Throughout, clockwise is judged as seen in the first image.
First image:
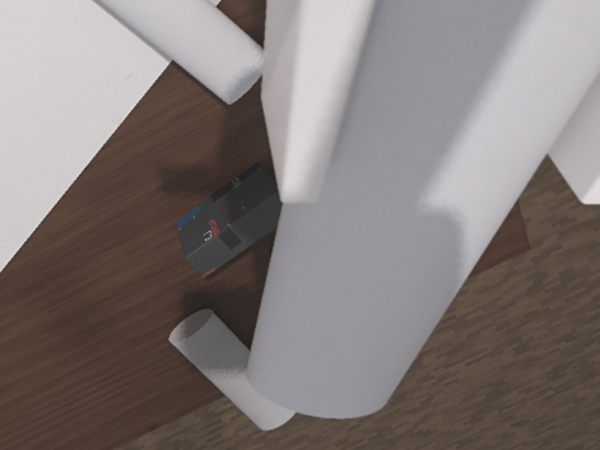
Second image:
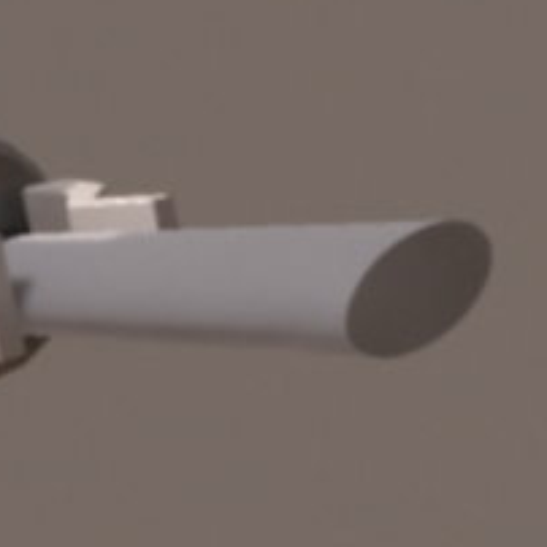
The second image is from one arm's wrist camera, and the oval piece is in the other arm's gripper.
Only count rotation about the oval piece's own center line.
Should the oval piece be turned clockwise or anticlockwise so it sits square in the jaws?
Anticlockwise
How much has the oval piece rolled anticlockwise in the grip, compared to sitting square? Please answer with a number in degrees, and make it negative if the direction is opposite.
-8
